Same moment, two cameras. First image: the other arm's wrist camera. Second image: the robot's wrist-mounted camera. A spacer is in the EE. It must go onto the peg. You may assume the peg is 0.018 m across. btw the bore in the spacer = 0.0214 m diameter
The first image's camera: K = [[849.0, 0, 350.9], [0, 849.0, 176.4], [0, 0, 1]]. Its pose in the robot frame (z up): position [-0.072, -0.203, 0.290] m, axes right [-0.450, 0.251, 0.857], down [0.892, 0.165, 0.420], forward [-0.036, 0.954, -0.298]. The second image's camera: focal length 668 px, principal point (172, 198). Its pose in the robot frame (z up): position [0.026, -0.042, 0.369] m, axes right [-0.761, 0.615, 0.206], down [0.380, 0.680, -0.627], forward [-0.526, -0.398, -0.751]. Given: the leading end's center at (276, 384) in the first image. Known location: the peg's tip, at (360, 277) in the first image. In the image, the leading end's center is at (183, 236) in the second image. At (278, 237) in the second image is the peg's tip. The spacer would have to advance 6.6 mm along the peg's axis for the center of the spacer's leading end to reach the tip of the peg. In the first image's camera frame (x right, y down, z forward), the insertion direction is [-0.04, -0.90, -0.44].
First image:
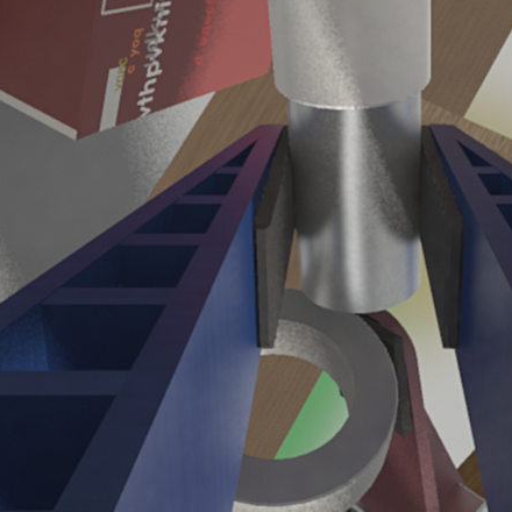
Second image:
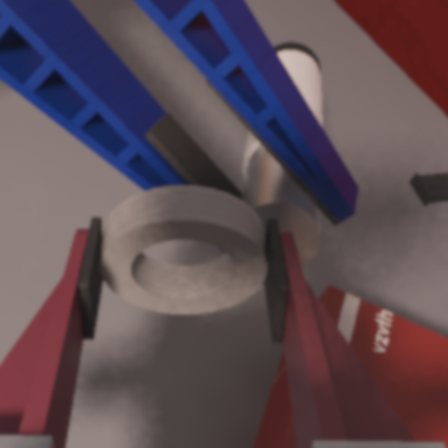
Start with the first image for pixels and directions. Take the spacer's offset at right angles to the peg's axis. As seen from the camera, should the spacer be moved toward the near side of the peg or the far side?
far
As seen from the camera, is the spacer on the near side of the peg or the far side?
near
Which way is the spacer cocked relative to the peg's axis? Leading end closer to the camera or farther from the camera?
closer
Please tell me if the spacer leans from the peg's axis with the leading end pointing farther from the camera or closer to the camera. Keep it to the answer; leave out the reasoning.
closer
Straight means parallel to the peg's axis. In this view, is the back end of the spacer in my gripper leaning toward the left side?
Yes
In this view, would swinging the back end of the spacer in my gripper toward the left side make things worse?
Yes
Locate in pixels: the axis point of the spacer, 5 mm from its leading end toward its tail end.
(275, 404)
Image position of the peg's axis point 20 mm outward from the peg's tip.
(364, 384)
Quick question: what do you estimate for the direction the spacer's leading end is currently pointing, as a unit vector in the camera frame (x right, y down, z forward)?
[0.09, -0.70, -0.70]
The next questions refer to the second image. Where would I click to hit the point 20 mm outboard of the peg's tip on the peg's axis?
(273, 296)
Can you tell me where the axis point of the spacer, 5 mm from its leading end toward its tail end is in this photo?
(183, 256)
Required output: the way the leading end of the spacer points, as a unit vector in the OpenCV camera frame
[0.02, -0.76, 0.65]
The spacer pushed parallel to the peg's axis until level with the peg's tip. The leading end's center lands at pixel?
(188, 220)
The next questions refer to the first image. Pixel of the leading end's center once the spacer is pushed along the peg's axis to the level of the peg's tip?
(272, 345)
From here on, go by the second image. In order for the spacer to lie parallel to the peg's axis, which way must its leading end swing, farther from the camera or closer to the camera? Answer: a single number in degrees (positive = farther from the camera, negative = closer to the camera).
18
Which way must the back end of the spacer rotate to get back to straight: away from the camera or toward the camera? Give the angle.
Toward the camera, 18°
